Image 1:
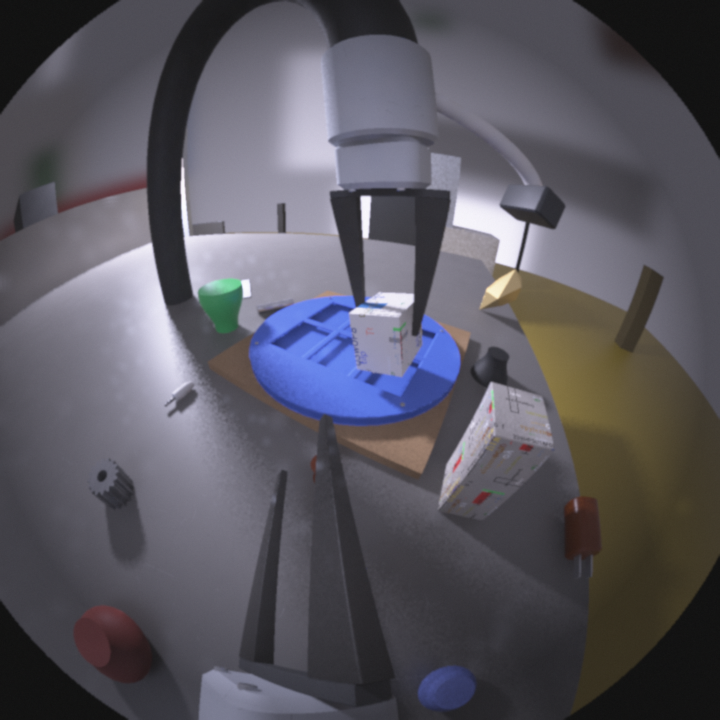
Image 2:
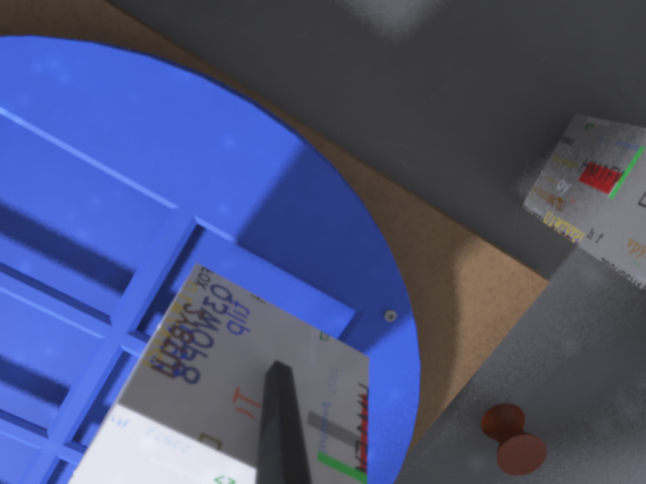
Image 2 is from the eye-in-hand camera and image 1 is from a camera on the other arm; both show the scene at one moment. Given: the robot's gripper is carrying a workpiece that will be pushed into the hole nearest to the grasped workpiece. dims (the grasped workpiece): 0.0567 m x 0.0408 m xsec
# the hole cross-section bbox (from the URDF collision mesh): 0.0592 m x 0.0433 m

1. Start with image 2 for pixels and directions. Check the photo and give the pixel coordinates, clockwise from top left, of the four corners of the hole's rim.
[196, 223], [357, 313], [289, 407], [134, 331]

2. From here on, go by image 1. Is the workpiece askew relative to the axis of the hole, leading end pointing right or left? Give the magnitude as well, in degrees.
right, 12°

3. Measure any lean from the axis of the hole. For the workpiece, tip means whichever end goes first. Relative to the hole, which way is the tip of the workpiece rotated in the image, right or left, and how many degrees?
Right, 12 degrees

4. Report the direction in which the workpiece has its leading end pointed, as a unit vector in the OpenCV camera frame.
[0.14, 0.87, 0.47]

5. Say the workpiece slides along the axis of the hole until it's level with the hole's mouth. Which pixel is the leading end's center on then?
[389, 371]

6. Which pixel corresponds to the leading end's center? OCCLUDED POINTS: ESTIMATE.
[391, 356]

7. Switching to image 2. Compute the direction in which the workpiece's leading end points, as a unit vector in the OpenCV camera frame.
[0.09, -0.50, 0.86]

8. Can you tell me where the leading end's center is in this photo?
[252, 355]

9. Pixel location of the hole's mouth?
[246, 322]

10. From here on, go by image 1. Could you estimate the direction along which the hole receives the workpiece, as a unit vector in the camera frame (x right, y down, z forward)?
[-0.04, 0.81, 0.59]

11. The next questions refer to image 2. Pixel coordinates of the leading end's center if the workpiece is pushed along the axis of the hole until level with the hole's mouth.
[256, 328]

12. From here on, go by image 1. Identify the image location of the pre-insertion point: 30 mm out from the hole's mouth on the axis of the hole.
[395, 342]

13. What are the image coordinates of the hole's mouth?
[390, 368]

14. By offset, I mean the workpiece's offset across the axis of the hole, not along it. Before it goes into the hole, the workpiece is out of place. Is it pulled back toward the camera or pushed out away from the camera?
Pulled back

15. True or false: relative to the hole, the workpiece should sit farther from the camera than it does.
True

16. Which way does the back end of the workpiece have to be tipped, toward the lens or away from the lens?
Toward the lens

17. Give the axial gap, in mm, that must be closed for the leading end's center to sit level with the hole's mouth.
16.5 mm

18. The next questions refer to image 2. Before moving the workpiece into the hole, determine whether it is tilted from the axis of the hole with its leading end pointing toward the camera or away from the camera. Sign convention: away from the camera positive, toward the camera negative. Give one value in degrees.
-11
